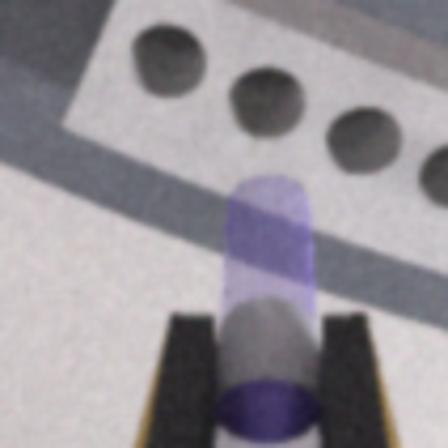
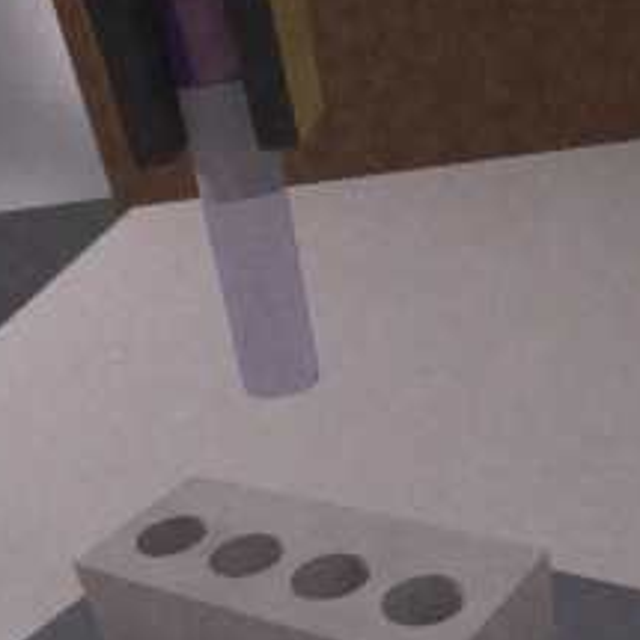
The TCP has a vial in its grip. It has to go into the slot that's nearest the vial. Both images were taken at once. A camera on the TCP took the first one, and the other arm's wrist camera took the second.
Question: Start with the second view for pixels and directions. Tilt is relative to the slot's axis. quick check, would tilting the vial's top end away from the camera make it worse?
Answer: yes
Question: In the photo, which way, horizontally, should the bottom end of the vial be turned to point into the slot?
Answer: Right
